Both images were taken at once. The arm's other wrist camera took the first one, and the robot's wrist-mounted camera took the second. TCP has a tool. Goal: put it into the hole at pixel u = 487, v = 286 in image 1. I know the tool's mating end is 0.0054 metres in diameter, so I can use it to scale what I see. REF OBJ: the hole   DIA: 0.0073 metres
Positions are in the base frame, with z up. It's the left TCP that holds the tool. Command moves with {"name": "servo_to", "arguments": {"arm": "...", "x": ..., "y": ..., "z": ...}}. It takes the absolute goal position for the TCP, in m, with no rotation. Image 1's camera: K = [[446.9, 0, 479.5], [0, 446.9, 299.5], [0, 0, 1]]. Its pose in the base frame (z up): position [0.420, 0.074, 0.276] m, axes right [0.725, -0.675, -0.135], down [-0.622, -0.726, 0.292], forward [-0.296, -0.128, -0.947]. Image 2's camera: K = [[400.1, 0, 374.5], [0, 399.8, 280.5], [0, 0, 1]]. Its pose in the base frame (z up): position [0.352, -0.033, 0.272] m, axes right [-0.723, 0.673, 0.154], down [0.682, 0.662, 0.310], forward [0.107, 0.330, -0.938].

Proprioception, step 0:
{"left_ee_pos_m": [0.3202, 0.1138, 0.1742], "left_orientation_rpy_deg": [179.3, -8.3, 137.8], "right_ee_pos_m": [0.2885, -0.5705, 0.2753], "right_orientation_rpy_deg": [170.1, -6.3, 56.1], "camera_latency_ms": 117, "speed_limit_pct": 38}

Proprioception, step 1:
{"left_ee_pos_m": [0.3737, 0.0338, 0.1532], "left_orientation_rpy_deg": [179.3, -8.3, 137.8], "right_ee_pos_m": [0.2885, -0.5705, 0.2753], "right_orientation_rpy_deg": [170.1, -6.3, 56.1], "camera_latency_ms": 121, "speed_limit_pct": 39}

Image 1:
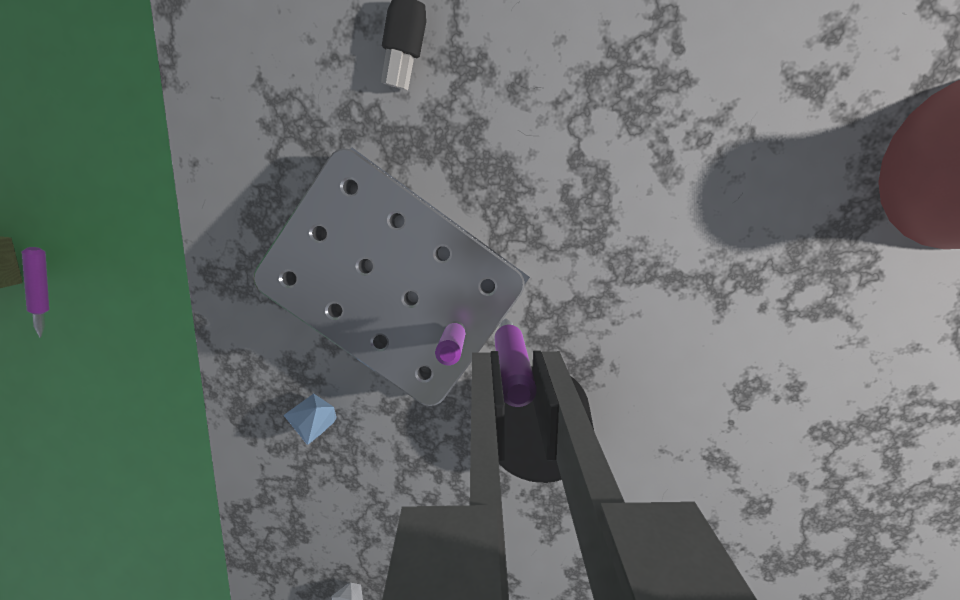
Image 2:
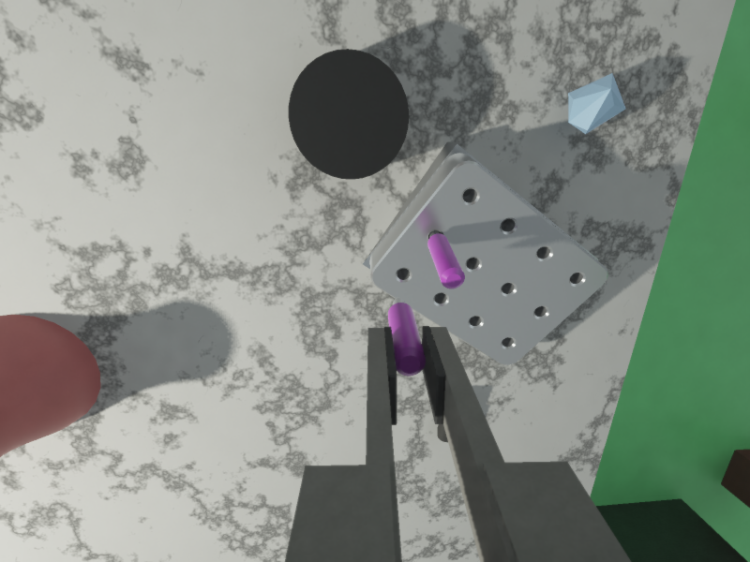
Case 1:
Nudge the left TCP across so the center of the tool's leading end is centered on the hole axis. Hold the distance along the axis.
{"name": "servo_to", "arguments": {"arm": "left", "x": 0.3750, "y": 0.0454, "z": 0.1524}}

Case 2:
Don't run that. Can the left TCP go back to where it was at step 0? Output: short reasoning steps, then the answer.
Now at [0.3737, 0.0338, 0.1532]
Move by [-0.0535, 0.0800, 0.0210]
x: 0.3737 - 0.0535 = 0.3202
y: 0.0338 + 0.0800 = 0.1138
z: 0.1532 + 0.0210 = 0.1742
Answer: {"name": "servo_to", "arguments": {"arm": "left", "x": 0.3202, "y": 0.1138, "z": 0.1742}}

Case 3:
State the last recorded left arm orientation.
[179.3, -8.3, 137.8]
